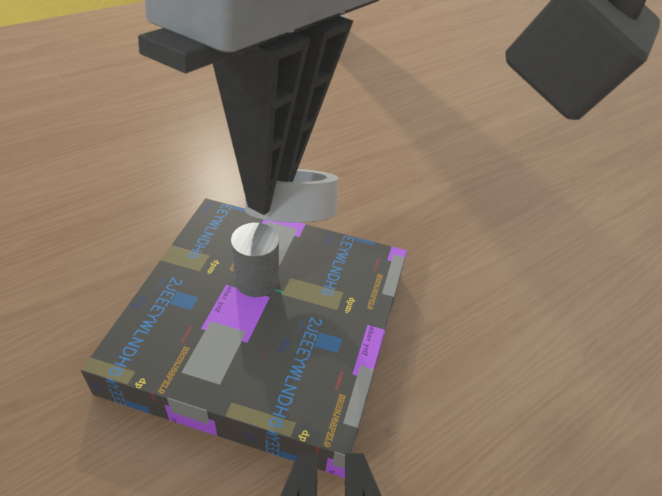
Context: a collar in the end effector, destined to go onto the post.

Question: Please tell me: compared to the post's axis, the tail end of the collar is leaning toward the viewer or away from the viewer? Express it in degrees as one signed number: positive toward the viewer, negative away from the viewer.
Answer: -29
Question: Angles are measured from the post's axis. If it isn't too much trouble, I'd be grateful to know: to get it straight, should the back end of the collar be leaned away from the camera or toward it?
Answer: Toward
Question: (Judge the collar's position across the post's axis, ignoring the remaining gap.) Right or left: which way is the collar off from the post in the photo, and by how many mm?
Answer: Right, 18 mm
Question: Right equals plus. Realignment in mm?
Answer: -18 mm
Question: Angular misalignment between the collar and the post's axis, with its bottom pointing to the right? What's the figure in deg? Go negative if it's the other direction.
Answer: -1
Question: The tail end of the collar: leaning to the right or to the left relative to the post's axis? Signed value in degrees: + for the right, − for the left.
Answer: 1
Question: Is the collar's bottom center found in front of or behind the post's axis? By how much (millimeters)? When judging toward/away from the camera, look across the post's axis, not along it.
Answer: Behind, 7 mm
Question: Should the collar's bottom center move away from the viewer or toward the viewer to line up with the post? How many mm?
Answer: Toward, 7 mm
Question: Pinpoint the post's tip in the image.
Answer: (255, 239)
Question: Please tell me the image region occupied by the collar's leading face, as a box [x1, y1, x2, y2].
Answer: [245, 202, 336, 222]
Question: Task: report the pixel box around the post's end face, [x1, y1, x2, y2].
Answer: [231, 222, 278, 256]
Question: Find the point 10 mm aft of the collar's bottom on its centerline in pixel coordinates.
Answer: (291, 191)
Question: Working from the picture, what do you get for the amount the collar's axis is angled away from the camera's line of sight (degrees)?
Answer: 77 degrees
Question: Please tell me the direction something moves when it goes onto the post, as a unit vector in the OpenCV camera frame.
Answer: [-0.07, 0.69, 0.72]
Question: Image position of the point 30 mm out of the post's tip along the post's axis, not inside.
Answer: (253, 192)
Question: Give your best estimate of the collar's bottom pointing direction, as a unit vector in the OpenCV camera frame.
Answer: [-0.04, 0.96, 0.29]
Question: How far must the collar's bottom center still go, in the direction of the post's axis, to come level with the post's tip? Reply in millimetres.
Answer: 12 mm
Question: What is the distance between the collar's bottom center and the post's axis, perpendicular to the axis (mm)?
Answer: 19 mm
